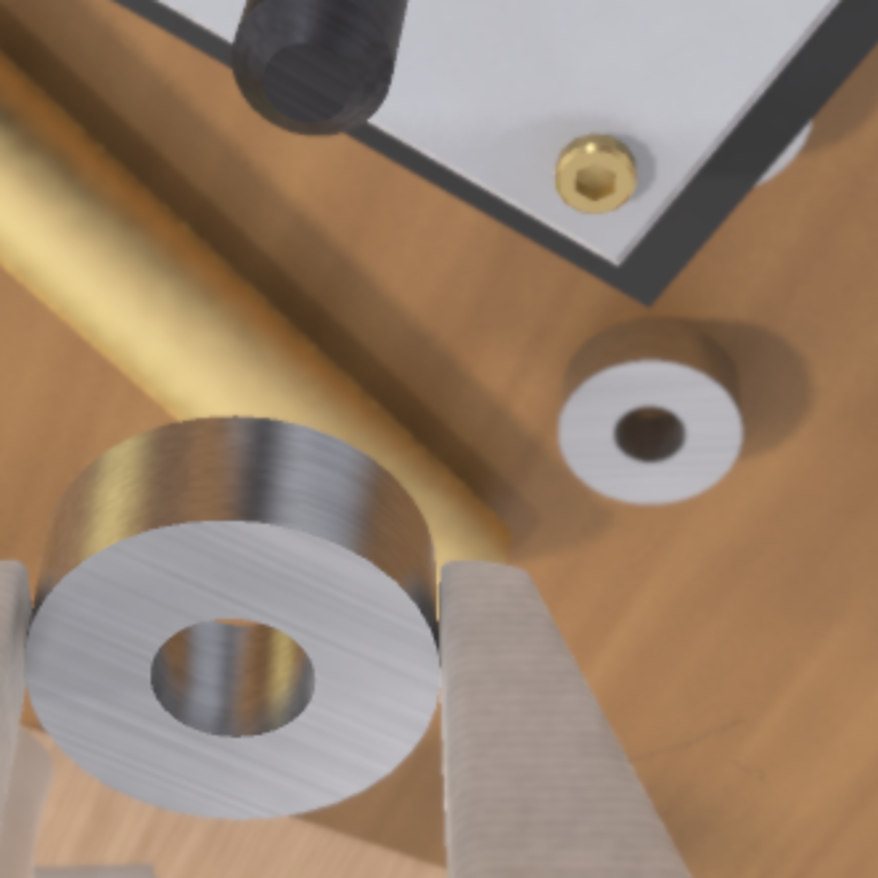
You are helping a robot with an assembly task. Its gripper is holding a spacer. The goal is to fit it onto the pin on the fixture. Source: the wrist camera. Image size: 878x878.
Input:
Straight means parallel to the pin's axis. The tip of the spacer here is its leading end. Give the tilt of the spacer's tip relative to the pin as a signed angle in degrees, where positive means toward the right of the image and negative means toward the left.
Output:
-6.0°

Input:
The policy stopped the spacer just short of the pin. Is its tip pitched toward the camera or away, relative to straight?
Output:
Its tip is pitched away from the camera.

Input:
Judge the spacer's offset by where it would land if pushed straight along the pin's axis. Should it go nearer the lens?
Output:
Yes
